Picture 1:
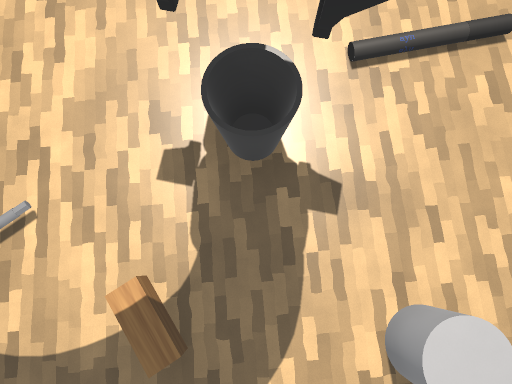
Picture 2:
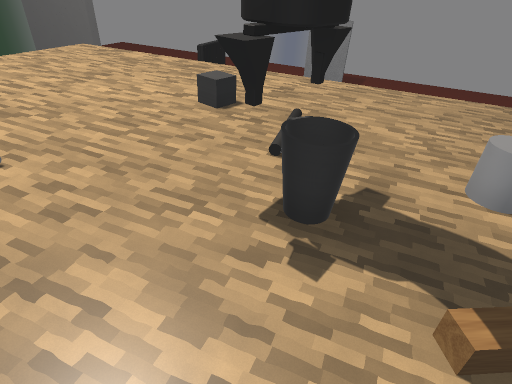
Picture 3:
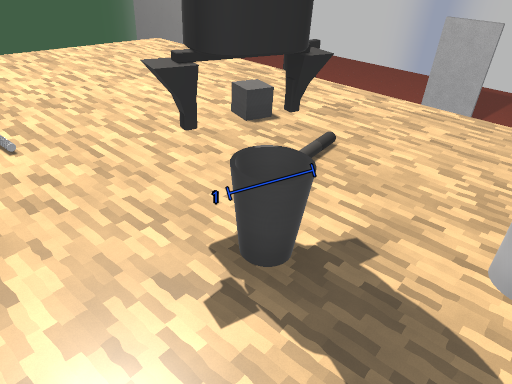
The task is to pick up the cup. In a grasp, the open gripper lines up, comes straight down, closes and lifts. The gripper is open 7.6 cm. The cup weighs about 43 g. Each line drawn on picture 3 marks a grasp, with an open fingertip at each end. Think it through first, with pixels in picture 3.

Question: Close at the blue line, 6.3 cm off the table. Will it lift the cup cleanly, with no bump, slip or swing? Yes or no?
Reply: Open fingertips: (228, 193) and (313, 170)
Way in: clear.
The fingers overlap it by 1.6 cm from their tips.
Width at the pads: 6.0 cm
Once gripped, the pads press on it head-on.
Weight: about 43 g
Center of mass: (268, 210), 0.3 cm horizontally from the middle of where it's gripped
The pads can hold that.
Answer: Yes
